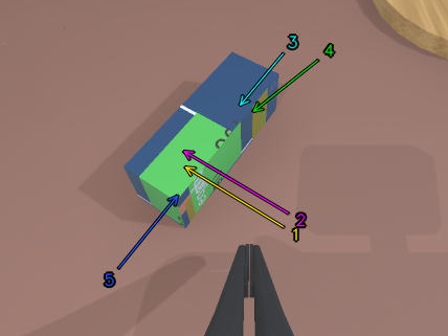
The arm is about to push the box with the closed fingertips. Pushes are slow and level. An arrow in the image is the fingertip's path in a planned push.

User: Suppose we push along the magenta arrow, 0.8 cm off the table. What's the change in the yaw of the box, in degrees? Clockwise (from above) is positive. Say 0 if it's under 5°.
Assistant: 31
